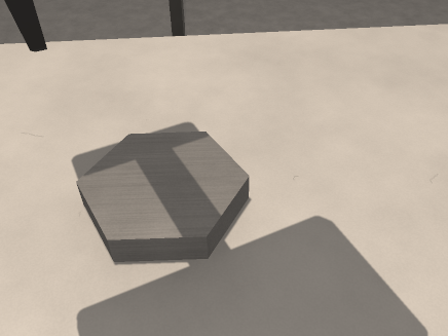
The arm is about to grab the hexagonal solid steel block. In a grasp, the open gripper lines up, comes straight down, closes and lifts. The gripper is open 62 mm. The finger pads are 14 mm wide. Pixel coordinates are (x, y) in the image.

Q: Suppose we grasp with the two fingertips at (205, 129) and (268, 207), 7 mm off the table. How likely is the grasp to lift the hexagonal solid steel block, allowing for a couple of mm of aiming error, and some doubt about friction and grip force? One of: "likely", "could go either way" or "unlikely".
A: could go either way
